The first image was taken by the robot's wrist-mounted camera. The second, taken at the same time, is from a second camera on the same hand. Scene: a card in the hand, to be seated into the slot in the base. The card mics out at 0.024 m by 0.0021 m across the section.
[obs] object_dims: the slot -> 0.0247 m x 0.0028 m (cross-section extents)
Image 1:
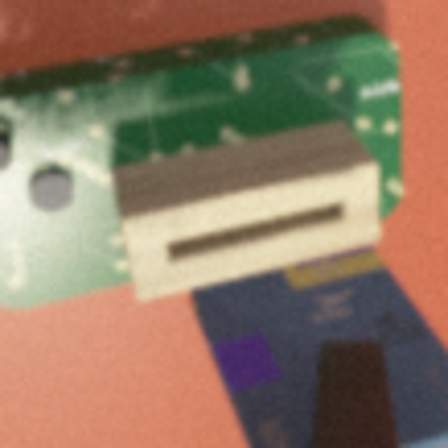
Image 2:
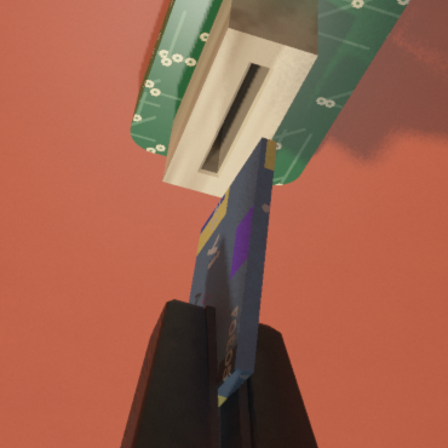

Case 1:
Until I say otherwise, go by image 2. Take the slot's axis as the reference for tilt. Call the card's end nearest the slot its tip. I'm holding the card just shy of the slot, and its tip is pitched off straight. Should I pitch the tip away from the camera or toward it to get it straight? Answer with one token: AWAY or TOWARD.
AWAY

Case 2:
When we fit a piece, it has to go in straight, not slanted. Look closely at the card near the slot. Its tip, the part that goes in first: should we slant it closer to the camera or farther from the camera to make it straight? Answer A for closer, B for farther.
B

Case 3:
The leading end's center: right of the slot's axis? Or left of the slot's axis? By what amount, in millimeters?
Right, 1.4 mm

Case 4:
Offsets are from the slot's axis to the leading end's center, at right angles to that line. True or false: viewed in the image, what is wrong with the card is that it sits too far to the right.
True

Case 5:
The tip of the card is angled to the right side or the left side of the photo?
It is angled to the right side.

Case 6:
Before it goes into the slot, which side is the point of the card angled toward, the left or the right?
It's angled toward the right.

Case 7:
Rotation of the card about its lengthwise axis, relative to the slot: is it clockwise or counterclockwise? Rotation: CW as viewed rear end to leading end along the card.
Clockwise

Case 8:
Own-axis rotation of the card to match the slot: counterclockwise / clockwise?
Counterclockwise

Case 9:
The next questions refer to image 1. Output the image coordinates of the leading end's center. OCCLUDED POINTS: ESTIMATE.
[283, 271]

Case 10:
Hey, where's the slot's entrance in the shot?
[259, 231]

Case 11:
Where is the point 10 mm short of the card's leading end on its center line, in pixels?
[310, 321]

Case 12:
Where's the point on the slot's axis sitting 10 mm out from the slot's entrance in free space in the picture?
[279, 273]

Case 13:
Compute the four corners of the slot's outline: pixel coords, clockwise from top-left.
[167, 244], [344, 202], [344, 219], [170, 261]

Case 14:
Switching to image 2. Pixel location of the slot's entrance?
[232, 124]

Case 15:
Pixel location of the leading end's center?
[236, 188]

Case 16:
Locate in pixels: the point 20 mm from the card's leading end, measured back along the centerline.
[218, 316]

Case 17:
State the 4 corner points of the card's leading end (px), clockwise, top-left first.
[262, 135], [277, 140], [214, 232], [201, 228]

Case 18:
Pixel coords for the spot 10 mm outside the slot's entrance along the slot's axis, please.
[227, 174]

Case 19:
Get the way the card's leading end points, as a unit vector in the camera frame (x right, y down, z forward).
[0.13, -0.72, 0.68]

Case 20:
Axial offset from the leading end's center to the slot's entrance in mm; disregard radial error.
11.8 mm

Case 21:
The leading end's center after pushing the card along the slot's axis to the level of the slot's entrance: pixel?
[242, 127]

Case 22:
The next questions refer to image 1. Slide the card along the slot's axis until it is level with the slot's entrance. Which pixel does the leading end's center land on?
[258, 222]
